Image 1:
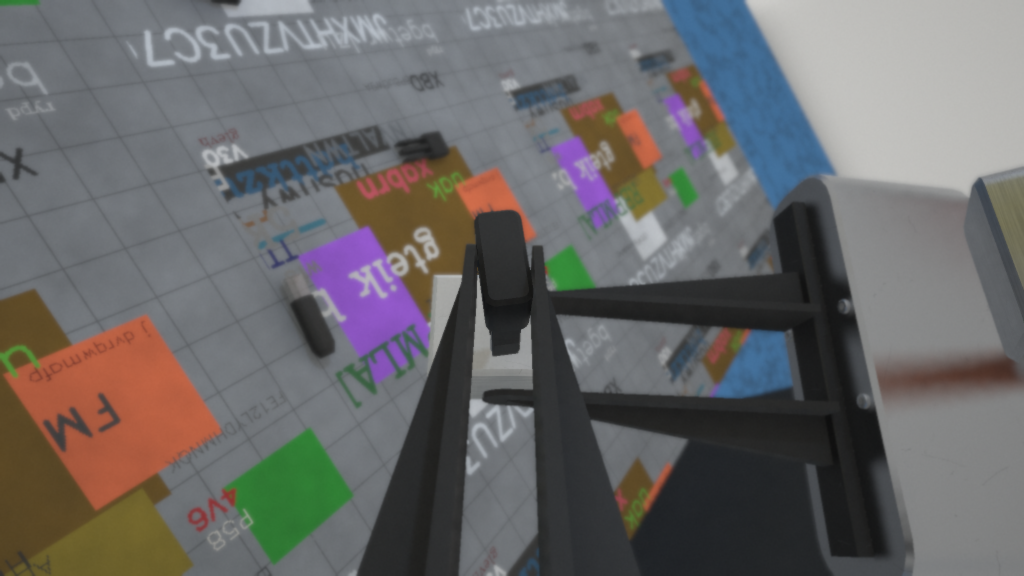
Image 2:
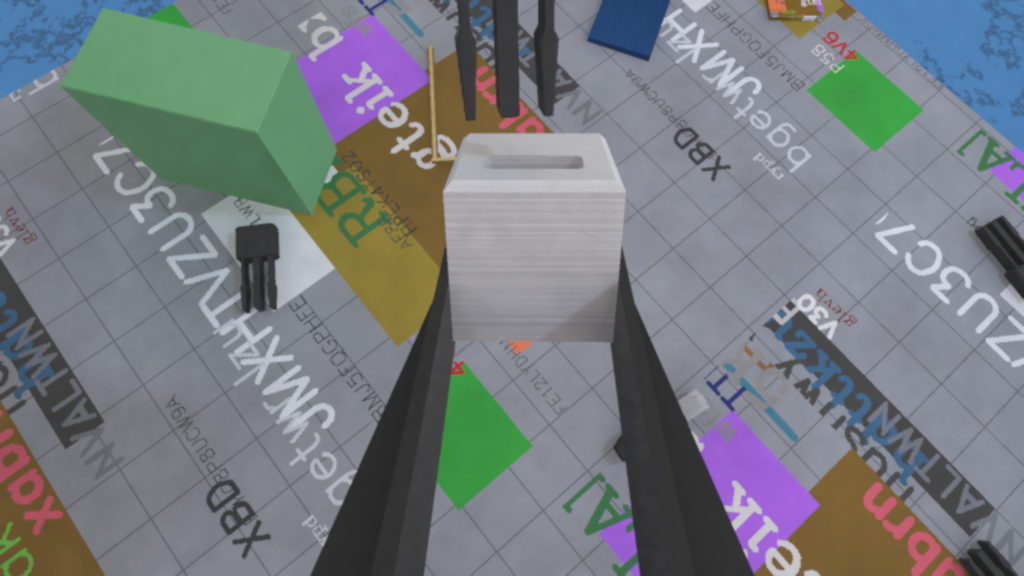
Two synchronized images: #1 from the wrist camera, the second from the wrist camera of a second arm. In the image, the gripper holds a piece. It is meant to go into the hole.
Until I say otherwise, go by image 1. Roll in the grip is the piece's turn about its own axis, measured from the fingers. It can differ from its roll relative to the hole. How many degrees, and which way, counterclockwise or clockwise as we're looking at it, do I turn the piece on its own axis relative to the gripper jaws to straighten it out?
9 degrees clockwise
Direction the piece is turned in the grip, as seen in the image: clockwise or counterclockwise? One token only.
counterclockwise
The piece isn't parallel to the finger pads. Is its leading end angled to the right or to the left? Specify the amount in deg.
0 deg
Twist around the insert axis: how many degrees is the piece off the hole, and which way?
9°, counterclockwise
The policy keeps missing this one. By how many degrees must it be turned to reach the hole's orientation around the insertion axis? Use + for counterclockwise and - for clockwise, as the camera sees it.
-9°
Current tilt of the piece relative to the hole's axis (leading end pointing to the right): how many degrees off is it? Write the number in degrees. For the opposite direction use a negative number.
-3
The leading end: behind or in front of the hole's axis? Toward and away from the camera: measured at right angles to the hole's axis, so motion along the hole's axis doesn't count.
In front
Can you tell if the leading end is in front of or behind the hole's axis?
In front
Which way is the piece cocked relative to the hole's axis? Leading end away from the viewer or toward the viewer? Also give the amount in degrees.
Away, 1 deg
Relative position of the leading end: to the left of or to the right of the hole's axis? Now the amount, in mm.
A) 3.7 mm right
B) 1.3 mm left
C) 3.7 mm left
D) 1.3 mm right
B
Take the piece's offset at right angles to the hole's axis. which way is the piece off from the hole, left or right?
left
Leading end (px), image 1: [501, 327]
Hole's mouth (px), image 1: [505, 322]
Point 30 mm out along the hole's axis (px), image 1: [501, 283]
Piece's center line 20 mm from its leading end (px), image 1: [502, 303]
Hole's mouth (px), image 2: [533, 161]
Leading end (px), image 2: [507, 113]
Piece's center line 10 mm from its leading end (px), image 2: [506, 57]
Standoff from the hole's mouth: 9.2 mm
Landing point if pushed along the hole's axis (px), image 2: [508, 160]
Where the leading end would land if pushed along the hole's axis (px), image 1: [503, 337]
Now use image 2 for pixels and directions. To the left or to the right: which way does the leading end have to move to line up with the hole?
Right
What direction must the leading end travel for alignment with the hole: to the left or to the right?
Right
